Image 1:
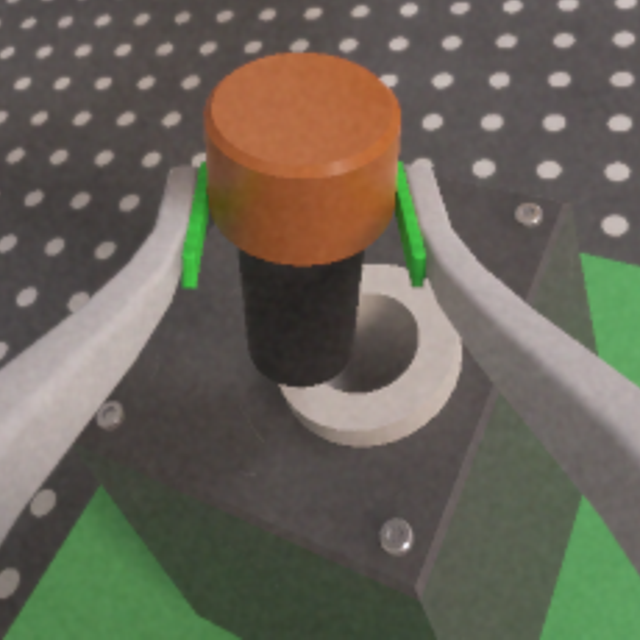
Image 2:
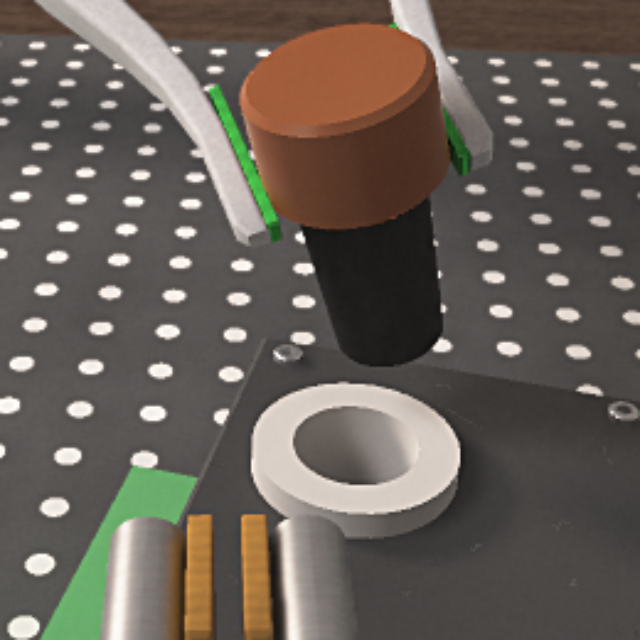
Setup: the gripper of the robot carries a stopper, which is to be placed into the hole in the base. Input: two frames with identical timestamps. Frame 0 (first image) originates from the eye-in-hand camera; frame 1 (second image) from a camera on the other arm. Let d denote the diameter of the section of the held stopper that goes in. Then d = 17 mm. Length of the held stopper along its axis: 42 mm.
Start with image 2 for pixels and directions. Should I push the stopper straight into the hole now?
No. Swing the stopper's tail end 13° right and 10° farther from the camera, pivoting on its leading end. Shift the stopper 3 mm left and 10 mm closer to the camera. Then guide it straight in.
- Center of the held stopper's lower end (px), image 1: (300, 342)
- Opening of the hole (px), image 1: (363, 341)
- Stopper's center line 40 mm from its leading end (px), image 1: (302, 119)
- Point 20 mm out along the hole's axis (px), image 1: (331, 258)
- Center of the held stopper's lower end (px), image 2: (389, 329)
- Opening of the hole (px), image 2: (355, 444)
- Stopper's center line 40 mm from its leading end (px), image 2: (337, 88)
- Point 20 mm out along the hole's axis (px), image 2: (366, 324)
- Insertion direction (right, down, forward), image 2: [0.00, 0.85, 0.53]
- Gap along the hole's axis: 13 mm
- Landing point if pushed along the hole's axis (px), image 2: (382, 405)
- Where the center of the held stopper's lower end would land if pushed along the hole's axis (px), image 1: (324, 394)

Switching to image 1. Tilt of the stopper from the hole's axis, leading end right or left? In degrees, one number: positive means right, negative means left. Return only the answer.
-16

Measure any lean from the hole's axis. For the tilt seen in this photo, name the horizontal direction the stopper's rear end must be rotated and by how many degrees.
Left, 16°
